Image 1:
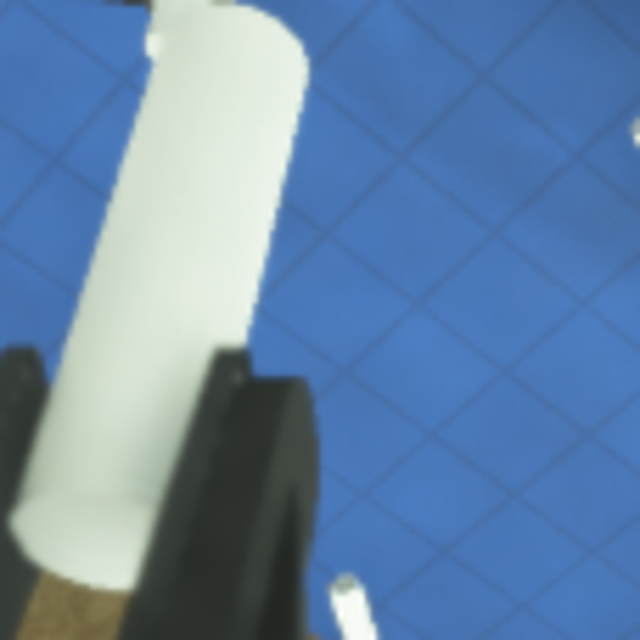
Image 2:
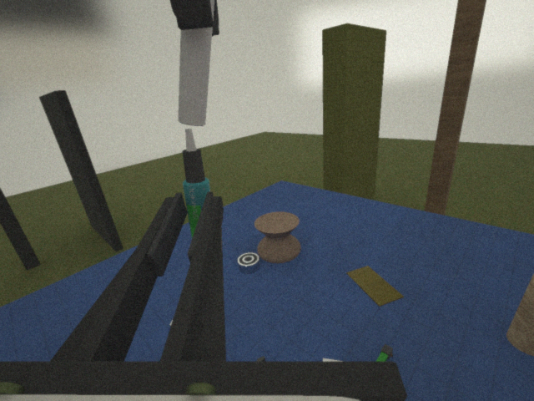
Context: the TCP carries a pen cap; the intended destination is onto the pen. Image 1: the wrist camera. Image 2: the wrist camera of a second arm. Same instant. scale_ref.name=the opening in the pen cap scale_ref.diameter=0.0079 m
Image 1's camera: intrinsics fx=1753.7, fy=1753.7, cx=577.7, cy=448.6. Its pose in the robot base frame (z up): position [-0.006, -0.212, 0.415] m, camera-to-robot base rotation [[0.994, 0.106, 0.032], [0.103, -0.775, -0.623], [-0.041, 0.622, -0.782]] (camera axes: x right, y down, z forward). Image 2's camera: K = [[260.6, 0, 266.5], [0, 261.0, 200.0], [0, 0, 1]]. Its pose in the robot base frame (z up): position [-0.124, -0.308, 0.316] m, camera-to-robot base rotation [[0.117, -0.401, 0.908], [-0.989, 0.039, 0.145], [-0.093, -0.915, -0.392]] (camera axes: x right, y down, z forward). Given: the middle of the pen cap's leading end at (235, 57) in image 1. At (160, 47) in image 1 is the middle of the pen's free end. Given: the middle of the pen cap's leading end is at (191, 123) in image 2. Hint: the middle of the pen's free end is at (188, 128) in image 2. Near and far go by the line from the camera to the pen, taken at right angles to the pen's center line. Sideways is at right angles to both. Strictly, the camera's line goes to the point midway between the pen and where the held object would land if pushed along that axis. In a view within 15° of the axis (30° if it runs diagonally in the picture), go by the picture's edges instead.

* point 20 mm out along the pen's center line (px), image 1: (87, 215)
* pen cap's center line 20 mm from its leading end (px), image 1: (175, 279)
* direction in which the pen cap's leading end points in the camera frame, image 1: [0.07, -0.81, 0.59]
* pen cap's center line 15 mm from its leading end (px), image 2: (194, 79)
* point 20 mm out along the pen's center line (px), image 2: (179, 65)
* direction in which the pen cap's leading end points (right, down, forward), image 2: [-0.17, 0.89, 0.42]
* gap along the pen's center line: 1.3 mm
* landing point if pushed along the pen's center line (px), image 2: (192, 126)
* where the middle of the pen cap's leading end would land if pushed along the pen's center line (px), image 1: (239, 47)

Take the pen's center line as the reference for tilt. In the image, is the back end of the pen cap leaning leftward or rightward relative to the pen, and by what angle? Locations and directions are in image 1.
Rightward, 4°

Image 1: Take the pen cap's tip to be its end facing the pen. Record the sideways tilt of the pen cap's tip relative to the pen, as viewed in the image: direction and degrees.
Left, 4°

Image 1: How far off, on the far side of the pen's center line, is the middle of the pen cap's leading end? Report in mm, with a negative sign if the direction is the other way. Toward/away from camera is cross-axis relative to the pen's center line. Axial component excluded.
-2.5

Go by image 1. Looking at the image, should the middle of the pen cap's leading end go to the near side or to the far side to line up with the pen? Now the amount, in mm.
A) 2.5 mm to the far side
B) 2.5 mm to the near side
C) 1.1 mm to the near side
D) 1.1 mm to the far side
A

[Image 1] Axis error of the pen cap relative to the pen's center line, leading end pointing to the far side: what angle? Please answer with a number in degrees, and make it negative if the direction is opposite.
-11

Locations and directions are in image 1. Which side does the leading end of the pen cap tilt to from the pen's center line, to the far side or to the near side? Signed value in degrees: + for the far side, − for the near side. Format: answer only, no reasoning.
-11
